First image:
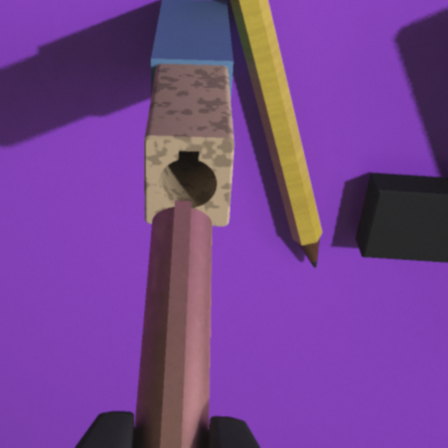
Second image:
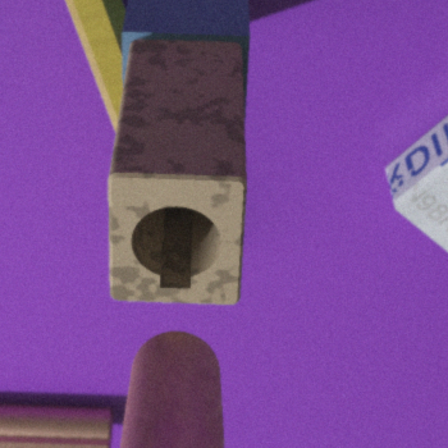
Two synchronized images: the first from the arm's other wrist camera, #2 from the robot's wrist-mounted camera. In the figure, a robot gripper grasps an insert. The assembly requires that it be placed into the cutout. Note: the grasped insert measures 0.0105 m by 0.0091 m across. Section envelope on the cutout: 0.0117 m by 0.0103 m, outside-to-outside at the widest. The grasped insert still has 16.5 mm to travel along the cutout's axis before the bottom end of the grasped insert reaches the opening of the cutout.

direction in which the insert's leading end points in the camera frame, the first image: [0.05, -0.77, 0.63]
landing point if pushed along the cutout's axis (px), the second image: (181, 268)
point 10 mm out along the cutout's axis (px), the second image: (172, 301)
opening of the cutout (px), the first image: (187, 183)

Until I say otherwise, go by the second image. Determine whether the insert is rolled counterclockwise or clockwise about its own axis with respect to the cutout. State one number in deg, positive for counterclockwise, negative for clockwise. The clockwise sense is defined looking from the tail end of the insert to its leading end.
-1
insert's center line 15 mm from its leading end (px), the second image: (172, 441)

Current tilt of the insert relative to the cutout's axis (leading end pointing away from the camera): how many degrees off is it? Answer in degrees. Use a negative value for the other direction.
22
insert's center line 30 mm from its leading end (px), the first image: (171, 431)

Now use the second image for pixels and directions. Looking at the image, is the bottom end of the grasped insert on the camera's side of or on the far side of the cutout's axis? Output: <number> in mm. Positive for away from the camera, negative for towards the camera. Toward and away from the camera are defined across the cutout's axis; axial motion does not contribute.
3.6
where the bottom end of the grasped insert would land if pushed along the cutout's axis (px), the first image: (184, 165)
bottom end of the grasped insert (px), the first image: (182, 222)
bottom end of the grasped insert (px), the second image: (175, 372)
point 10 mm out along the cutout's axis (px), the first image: (186, 217)
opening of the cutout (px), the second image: (176, 243)

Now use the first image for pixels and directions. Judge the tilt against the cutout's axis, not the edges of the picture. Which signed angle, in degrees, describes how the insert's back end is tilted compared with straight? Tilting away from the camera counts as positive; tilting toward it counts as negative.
+22°

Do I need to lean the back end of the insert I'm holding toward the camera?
Yes.
